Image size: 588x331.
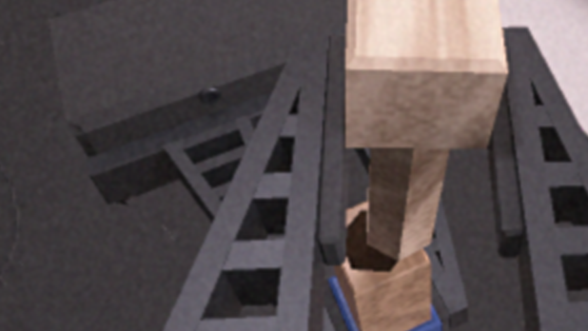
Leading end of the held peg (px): (398, 226)
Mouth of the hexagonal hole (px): (375, 240)
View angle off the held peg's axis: 26°
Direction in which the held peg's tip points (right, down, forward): [-0.11, 0.61, 0.78]
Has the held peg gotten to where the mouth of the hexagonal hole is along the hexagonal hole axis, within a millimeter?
Yes
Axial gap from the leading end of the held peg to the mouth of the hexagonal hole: 1 mm
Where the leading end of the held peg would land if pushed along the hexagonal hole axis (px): (398, 228)
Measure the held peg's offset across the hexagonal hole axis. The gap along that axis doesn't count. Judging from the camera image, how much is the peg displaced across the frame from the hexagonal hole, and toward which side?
4 mm toward the right
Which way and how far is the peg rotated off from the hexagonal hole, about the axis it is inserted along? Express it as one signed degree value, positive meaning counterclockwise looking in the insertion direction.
-23°
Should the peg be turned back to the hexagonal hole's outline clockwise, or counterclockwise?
counterclockwise
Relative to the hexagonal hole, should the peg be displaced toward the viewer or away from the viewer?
Toward the viewer
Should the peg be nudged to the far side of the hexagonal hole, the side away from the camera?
No
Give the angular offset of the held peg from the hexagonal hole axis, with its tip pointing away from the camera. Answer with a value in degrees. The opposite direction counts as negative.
1
